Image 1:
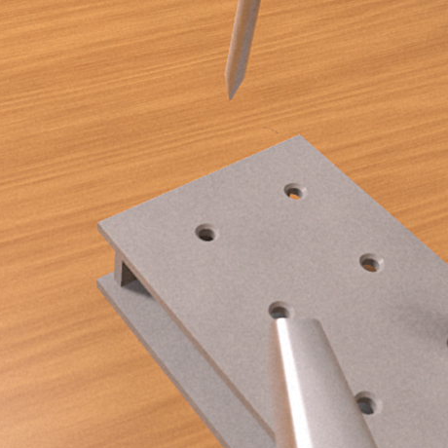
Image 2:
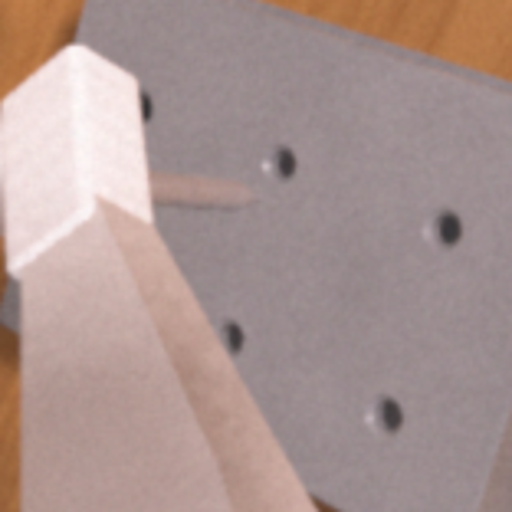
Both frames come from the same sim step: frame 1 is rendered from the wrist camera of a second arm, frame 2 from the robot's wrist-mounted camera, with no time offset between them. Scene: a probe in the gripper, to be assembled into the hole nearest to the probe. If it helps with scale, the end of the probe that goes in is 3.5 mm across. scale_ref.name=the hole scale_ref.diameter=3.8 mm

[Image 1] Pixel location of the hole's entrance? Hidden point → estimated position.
[207, 232]
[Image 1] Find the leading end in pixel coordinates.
[230, 99]
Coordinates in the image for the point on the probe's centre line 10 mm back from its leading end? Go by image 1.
[239, 52]
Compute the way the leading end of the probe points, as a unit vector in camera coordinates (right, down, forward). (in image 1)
[-0.06, 0.58, 0.81]
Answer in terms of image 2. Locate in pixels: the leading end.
[261, 198]
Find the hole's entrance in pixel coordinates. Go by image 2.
[442, 229]
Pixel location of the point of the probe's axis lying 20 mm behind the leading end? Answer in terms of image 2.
[144, 187]
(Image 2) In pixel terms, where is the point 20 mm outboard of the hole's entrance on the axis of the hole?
[360, 229]
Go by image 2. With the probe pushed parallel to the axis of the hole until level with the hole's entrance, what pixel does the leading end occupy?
[430, 203]
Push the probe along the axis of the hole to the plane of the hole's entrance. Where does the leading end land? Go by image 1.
[205, 244]
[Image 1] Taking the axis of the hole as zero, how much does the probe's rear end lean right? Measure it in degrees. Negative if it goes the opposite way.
+1.2
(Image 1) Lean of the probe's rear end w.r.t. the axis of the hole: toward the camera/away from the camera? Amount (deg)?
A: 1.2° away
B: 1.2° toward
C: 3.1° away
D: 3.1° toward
D
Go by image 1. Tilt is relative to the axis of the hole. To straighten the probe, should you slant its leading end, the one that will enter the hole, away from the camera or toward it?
toward
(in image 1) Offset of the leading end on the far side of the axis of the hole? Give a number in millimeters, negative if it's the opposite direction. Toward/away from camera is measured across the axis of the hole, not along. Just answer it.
-3.6
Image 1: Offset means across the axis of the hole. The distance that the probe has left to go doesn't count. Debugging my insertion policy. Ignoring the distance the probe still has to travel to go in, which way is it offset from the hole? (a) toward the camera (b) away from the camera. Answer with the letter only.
a
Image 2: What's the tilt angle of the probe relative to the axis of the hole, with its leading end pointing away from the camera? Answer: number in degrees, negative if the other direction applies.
-2.5
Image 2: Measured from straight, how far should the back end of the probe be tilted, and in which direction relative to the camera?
2.5°, toward the camera
